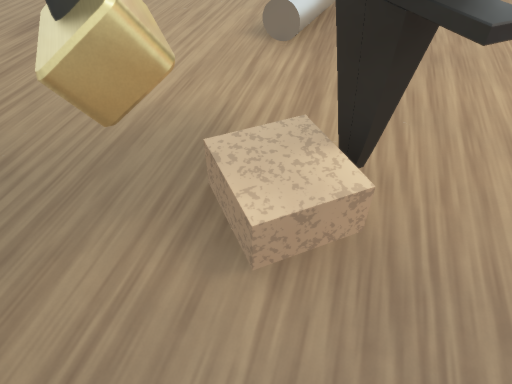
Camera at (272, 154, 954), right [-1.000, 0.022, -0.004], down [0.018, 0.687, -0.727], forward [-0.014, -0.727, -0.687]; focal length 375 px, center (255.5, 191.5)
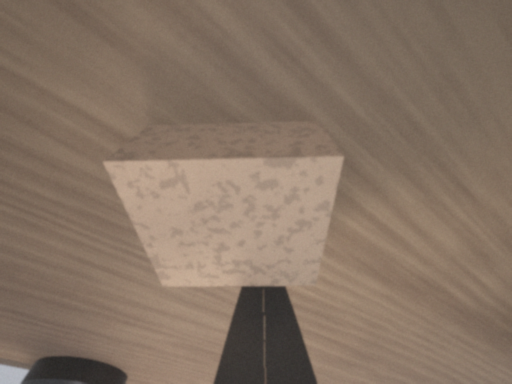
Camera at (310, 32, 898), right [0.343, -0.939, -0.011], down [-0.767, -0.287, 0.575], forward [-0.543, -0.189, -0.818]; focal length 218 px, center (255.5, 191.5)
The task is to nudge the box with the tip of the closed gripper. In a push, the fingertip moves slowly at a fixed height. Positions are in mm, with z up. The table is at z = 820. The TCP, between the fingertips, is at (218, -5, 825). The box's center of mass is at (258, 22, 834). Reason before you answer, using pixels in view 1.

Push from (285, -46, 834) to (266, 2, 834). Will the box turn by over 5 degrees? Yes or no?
Center of mass: (281, 184)
Path: (228, 109) to (263, 158)
The line of the push goes through the center of mass.
That leaves almost no lever to turn it.
Answer: No
